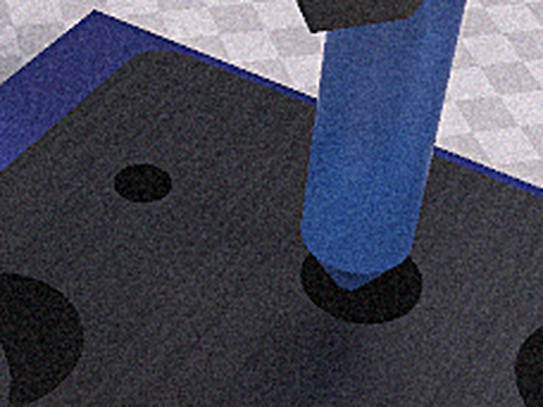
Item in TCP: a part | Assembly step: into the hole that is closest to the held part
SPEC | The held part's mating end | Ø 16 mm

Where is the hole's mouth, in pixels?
(361, 278)
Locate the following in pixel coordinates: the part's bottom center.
(348, 280)
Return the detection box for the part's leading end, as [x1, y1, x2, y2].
[336, 271, 361, 289]
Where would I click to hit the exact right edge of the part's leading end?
(361, 283)
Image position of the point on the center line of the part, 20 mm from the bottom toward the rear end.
(366, 177)
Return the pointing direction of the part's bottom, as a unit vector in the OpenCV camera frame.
[-0.11, 0.68, 0.72]
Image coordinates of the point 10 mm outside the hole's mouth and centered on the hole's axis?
(370, 231)
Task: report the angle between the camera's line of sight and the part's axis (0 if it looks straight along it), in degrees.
45
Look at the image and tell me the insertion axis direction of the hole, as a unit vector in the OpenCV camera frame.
[-0.11, 0.68, 0.73]
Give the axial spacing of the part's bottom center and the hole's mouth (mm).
4
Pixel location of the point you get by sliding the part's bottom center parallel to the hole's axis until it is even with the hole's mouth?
(345, 298)
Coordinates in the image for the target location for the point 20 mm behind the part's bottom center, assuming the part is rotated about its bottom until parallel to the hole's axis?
(366, 178)
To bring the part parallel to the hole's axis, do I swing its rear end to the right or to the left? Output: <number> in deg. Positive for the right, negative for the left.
0
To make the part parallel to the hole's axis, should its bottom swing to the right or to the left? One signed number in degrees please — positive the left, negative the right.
0
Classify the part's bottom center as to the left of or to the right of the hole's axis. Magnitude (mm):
2 mm left
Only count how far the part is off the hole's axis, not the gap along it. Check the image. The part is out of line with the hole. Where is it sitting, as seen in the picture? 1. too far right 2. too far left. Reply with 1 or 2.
2
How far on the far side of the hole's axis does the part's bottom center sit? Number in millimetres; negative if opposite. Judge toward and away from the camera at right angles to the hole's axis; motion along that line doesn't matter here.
-5
